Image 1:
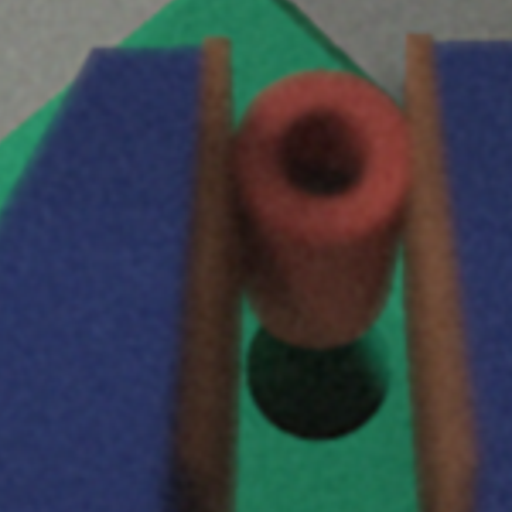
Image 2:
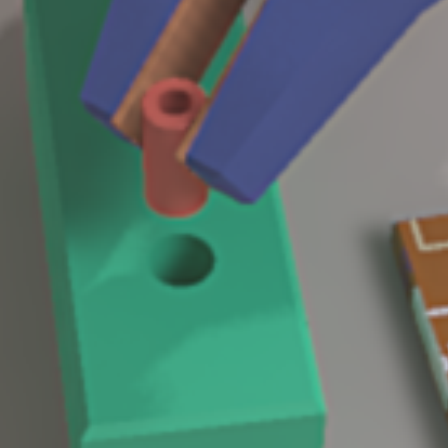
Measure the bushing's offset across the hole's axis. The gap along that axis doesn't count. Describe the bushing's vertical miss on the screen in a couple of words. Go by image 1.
Too far up
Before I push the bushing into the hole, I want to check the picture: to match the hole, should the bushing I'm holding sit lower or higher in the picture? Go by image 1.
lower
